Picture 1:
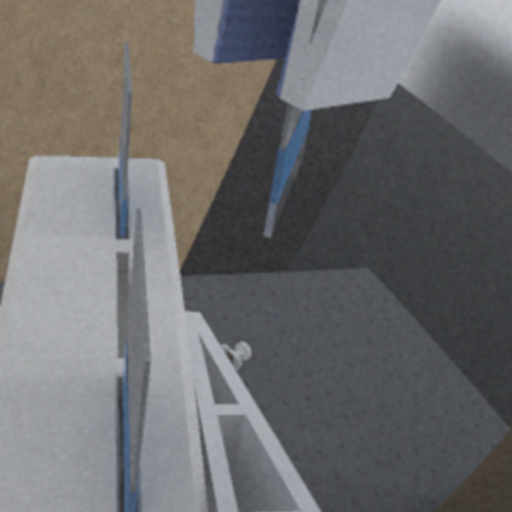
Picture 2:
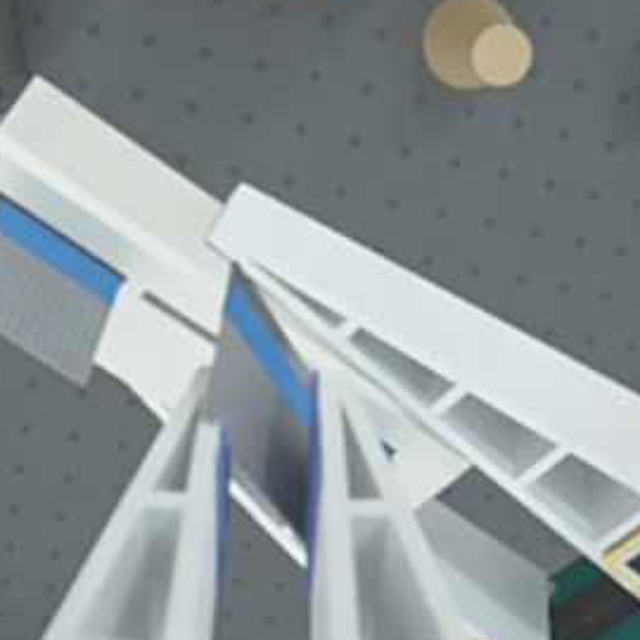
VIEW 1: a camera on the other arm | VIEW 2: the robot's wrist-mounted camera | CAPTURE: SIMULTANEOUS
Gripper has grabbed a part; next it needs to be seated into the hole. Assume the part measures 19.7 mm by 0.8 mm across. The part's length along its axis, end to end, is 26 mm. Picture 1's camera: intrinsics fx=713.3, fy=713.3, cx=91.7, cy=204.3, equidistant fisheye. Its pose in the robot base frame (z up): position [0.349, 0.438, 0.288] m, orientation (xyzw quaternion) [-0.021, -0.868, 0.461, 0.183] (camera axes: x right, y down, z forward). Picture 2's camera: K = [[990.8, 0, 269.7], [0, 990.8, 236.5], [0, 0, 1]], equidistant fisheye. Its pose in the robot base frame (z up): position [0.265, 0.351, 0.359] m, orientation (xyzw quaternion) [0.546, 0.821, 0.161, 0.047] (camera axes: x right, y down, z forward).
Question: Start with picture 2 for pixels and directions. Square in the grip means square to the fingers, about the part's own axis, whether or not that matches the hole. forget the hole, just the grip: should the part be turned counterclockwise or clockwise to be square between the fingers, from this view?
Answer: clockwise
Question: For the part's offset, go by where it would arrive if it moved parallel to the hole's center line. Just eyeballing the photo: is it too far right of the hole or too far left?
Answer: It's too far right.
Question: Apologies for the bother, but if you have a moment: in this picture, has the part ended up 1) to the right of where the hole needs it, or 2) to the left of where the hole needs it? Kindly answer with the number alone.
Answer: 1
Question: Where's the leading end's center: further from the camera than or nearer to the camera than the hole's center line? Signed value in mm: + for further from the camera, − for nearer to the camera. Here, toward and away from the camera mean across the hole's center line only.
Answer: -15
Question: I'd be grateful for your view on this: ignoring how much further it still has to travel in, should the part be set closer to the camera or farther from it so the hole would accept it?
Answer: farther
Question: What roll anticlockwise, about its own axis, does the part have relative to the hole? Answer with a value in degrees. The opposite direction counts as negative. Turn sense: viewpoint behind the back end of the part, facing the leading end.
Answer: -23
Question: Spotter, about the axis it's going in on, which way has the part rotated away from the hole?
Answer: Clockwise
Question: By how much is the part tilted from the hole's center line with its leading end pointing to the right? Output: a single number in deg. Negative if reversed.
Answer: 0
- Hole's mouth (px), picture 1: (124, 298)
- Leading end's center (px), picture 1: (285, 192)
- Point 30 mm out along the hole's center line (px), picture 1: (137, 68)
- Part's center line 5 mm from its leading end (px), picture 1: (292, 153)
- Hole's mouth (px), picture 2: (205, 335)
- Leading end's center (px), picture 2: (277, 326)
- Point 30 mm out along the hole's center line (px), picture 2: (171, 494)
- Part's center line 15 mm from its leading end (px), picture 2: (267, 412)
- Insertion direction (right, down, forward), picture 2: [0.07, -0.52, 0.85]
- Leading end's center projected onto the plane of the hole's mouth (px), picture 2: (285, 252)
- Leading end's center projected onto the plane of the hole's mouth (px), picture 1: (264, 301)
